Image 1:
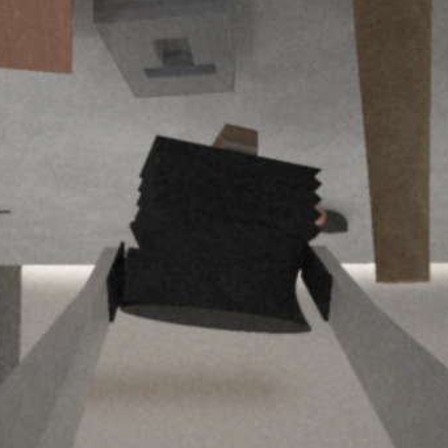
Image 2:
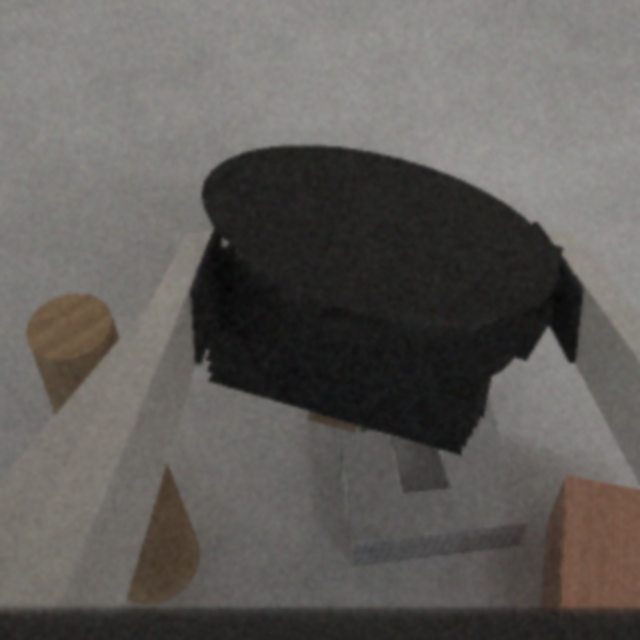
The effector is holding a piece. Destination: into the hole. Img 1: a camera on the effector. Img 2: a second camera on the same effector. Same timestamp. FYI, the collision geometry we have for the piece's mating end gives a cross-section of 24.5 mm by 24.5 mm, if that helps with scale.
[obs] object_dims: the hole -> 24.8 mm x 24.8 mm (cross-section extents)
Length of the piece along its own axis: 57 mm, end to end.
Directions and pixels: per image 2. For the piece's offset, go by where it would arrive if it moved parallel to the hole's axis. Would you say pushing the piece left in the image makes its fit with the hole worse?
Yes
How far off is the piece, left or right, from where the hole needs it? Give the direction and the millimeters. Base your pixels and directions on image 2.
16.5 mm left
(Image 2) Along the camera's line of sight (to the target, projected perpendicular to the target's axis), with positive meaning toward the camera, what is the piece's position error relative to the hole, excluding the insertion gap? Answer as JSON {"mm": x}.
{"mm": 3.0}
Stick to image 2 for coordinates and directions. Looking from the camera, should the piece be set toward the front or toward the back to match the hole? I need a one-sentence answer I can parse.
It should be set toward the back.
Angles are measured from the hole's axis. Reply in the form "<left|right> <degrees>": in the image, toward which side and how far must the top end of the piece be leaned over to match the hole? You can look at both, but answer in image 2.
left 5.5
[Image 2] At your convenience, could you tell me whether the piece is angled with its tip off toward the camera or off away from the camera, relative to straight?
Away
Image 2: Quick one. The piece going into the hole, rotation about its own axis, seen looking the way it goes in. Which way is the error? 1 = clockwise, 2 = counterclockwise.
1
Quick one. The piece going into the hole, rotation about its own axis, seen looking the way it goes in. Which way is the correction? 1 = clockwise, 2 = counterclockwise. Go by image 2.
2
